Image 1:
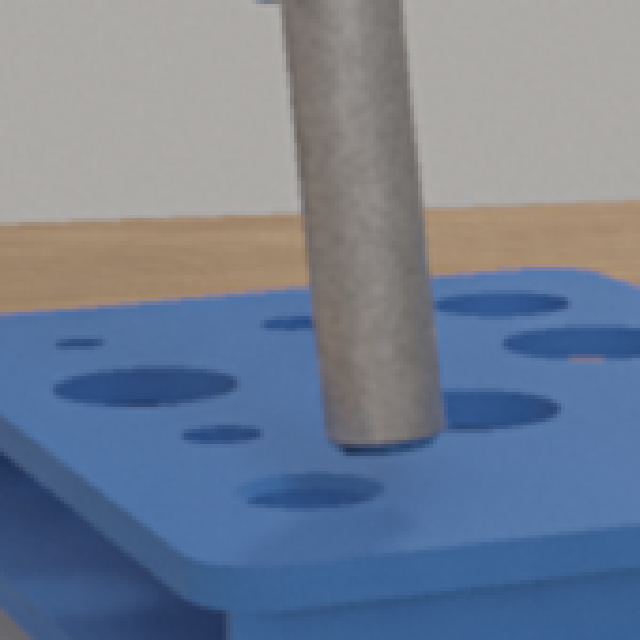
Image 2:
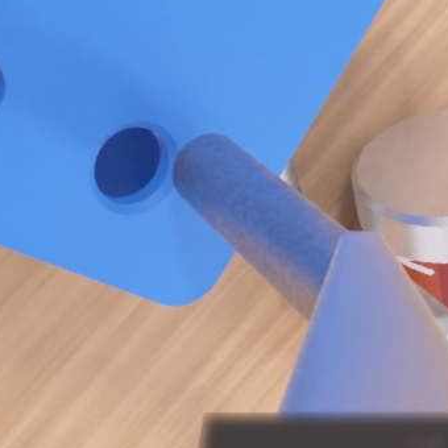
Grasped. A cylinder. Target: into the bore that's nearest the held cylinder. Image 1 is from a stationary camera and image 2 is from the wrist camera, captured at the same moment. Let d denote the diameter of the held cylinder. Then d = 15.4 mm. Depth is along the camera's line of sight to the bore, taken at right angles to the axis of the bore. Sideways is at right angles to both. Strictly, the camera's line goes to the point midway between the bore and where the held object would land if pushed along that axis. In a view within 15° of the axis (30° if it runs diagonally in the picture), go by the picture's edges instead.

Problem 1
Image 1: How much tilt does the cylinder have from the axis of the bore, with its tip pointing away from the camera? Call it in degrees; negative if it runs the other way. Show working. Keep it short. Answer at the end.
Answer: If it were straight, the cylinder would be seen about 77° from end-on
It's seen about 80° from end-on
Its rear end leans 80 - 77 = 3° farther from the camera, so its tip points closer to the camera
Final answer: -3

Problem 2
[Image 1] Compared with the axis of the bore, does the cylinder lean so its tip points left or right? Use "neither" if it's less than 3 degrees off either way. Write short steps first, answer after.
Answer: Tip at [387, 446]
50 mm back along its center line: [346, 56]
If it were straight, that would be at [378, 56]
The difference has a component of 31.2 px left
At about 7.95 px/mm, that's 31.2 / 7.95 = 3.9 mm
Its rear end leans asin(3.9 / 50) = 4° that way, so its tip points right
Final answer: Right

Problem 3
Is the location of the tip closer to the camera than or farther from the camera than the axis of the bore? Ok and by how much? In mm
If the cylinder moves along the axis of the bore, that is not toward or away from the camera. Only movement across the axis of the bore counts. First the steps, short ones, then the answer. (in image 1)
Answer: Image 1: tip at [387, 446], bore at [309, 490]
Image 2: tip at [204, 166], bore at [136, 169]
Let g be the gap along the axis, d the offset away from image 1's camera, and s the offset to the right in image 1
s ≈ 10.1 mm
In image 1 it looks 5.3 mm out along the axis: 0.97 g + 0.24 d = 5.3
In image 2 it looks 10.1 mm out along the axis: 0.56 g - 0.82 d + 0.15 s = 10.1
Solving: g = 6.9 mm, d = -5.8 mm
Final answer: Closer, 5.8 mm

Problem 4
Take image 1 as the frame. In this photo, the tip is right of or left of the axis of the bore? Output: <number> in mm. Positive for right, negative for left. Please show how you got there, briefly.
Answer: Tip at [387, 446], bore at [309, 490]
Gap along the axis ≈ 6.9 mm
Pushed straight in, it lands at [388, 499]
Its miss has a component of 78.9 px right
Scale that way ≈ 7.79 px/mm
Offset = 78.9 / 7.79 = 10.1 mm
Final answer: +10.1
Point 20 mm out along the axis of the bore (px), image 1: [305, 338]
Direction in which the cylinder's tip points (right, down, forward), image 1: [0.10, 0.99, 0.07]
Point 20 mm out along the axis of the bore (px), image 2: [185, 207]
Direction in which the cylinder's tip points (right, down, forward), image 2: [-0.51, -0.48, 0.71]
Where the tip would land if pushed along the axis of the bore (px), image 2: [187, 154]

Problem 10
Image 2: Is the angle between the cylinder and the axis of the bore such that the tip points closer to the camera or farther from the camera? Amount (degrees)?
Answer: Farther, 4 degrees

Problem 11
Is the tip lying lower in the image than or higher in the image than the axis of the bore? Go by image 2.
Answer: Higher

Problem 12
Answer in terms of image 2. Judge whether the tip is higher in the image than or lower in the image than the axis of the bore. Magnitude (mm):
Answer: Higher, 8.6 mm
